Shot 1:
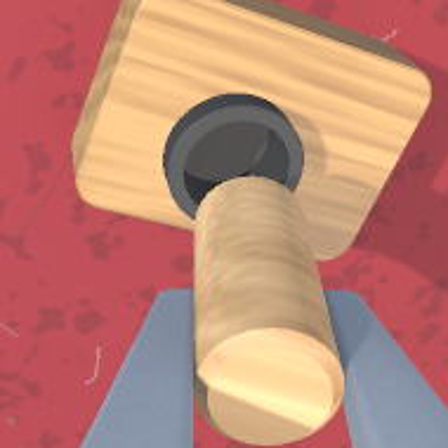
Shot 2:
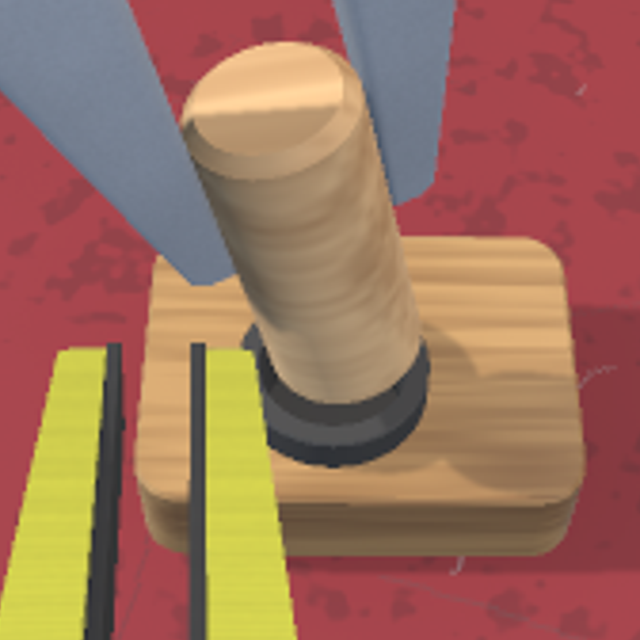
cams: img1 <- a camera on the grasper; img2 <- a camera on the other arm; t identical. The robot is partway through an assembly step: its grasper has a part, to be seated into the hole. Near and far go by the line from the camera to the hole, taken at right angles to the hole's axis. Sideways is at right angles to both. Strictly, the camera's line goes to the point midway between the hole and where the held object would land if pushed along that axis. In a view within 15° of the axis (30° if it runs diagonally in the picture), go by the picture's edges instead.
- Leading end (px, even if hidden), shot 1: [248, 220]
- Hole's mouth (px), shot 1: [236, 170]
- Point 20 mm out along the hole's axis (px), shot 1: [260, 218]
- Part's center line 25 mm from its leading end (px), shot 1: [257, 288]
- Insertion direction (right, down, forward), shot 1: [-0.18, -0.49, 0.85]
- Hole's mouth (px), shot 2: [333, 362]
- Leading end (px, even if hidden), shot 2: [347, 345]
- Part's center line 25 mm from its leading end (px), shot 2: [314, 242]
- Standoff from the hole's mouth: 11.8 mm
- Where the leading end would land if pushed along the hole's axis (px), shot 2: [346, 390]
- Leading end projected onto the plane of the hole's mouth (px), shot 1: [235, 192]
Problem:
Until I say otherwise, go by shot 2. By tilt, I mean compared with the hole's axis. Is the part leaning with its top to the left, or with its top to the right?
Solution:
Top to the left
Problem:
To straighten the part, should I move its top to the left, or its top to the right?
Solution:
Top to the right
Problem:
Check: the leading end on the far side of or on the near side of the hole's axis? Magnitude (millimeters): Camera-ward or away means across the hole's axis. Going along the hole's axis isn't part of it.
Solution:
5.1 mm to the near side
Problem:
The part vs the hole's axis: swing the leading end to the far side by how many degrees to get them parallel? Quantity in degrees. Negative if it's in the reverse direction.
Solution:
-1
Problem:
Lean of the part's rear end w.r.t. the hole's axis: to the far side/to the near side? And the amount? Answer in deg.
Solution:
1° to the near side
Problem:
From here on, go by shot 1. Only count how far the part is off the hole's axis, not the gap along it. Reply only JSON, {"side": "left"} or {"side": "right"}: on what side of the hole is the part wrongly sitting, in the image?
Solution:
{"side": "left"}
